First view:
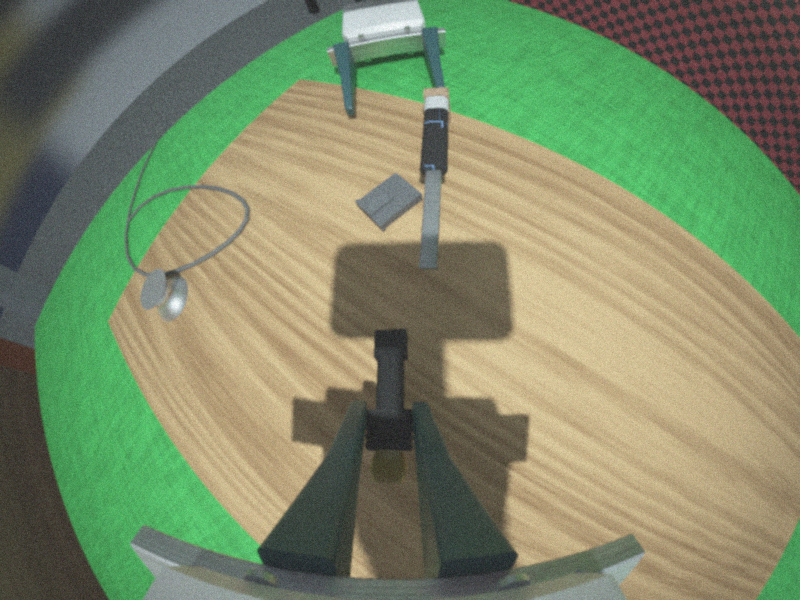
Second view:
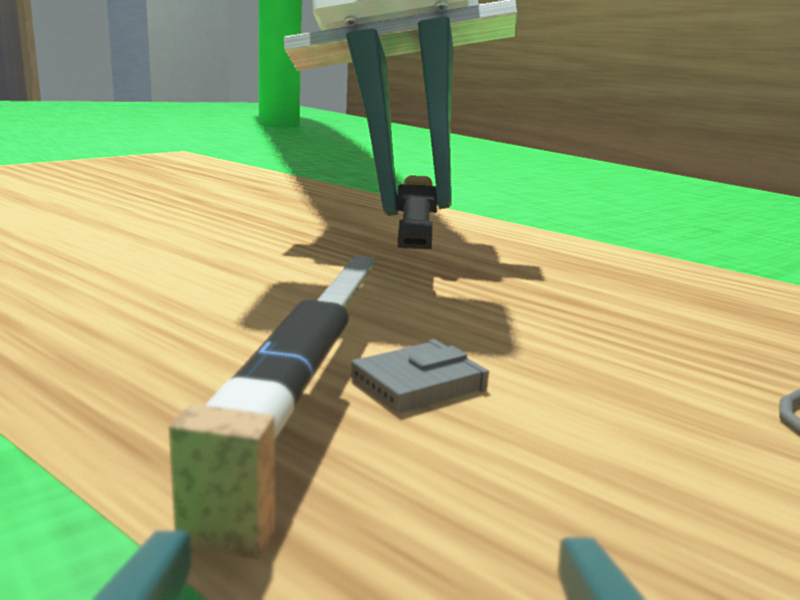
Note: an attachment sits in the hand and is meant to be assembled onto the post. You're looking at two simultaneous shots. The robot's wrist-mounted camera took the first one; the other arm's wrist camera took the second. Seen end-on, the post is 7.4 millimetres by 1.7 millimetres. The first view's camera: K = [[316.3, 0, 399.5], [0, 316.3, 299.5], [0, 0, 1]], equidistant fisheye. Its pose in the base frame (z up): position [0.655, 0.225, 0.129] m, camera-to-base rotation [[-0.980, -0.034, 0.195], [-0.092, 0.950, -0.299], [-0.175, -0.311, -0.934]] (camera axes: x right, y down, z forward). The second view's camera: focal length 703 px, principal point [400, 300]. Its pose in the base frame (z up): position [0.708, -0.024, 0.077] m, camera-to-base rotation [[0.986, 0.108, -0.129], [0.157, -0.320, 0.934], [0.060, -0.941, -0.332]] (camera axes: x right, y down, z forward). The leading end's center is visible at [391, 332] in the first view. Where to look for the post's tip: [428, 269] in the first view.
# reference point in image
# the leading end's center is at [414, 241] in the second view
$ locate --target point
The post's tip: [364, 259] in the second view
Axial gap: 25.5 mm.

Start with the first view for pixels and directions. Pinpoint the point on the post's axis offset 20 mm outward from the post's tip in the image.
[424, 319]

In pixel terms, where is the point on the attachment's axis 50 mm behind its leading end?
[388, 473]

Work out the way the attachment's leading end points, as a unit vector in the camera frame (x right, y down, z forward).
[0.01, -0.86, 0.52]

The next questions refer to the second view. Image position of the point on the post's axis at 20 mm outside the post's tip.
[377, 243]

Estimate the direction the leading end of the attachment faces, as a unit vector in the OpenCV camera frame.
[-0.04, 0.53, -0.85]

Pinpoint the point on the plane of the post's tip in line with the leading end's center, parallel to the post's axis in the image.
[403, 262]

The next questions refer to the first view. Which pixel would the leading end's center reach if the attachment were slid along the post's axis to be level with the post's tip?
[398, 268]

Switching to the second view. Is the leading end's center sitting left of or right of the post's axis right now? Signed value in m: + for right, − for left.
0.012

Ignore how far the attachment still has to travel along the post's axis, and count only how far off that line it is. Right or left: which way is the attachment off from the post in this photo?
It's off to the right.

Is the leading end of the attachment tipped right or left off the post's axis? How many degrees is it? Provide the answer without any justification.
right, 6.2 degrees

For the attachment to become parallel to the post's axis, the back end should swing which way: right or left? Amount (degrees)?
right, 6.2 degrees

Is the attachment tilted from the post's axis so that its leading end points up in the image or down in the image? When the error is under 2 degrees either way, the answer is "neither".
down

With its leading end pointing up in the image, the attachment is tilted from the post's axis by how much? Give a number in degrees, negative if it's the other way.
-13.1

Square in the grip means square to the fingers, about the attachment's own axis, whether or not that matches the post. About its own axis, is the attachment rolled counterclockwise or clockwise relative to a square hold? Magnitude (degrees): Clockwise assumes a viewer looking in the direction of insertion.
counterclockwise, 11.0 degrees

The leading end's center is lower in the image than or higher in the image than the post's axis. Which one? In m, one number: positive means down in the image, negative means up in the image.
0.000
